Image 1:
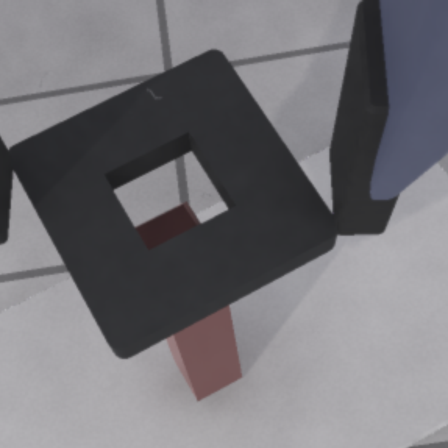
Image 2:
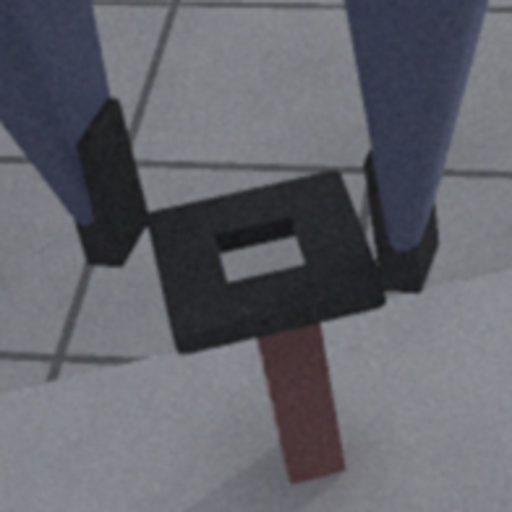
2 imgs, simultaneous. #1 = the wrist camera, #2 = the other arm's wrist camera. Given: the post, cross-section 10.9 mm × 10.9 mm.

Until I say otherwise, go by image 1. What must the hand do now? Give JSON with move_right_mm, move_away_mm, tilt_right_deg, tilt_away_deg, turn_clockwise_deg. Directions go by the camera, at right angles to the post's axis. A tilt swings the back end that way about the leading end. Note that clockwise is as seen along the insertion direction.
{"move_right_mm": -1.6, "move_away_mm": -0.5, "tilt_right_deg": -1, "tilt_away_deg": 8, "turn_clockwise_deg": 0}

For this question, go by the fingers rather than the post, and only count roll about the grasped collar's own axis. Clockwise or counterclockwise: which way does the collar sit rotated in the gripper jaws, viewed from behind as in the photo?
Counterclockwise
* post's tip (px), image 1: (170, 238)
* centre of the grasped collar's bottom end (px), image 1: (172, 206)
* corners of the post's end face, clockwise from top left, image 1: (130, 230), (182, 203), (210, 245), (156, 273)
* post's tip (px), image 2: (279, 290)
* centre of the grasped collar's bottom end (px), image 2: (264, 268)
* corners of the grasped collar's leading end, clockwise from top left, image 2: (149, 232), (342, 188), (389, 308), (177, 358)
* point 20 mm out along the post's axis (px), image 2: (262, 206)
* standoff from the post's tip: 6 mm
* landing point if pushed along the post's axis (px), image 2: (269, 292)
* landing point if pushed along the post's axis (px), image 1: (179, 232)
